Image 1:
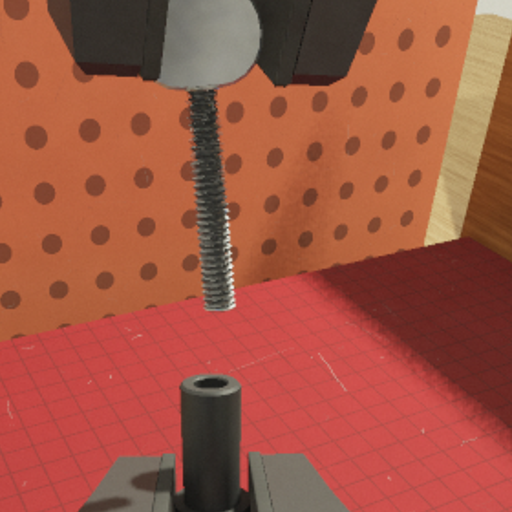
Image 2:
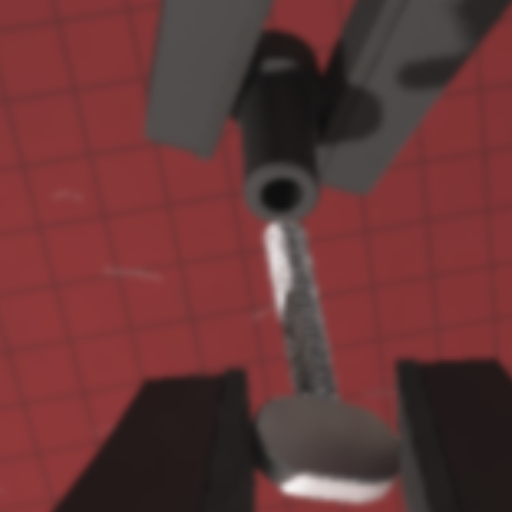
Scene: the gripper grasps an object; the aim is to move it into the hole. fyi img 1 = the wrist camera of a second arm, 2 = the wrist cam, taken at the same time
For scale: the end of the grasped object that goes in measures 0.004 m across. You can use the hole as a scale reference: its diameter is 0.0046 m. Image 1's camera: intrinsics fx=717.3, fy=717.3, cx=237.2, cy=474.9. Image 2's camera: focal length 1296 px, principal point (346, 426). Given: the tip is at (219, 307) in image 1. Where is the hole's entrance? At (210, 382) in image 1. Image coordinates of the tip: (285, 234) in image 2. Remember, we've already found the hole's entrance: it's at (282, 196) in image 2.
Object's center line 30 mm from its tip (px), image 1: (196, 18)
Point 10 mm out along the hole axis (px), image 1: (209, 307)
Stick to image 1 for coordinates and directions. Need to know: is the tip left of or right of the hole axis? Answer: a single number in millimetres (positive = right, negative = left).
1
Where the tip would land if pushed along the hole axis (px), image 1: (220, 391)
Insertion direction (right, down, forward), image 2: [-0.08, -0.74, 0.67]
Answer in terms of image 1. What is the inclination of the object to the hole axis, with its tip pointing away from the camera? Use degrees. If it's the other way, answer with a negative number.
1
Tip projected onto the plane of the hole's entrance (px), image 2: (280, 168)
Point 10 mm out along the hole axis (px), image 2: (286, 257)
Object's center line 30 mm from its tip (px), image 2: (328, 461)
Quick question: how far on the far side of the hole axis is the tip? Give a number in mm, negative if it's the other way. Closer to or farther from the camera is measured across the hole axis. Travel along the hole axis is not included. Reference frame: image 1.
-3
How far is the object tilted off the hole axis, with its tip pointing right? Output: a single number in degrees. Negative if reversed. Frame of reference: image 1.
4
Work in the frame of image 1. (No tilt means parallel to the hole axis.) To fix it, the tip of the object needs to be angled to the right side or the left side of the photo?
It needs to be angled to the left side.
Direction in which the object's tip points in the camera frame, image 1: [0.07, 0.88, 0.47]
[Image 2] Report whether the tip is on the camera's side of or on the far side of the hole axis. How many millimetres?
Camera's side, 4 mm
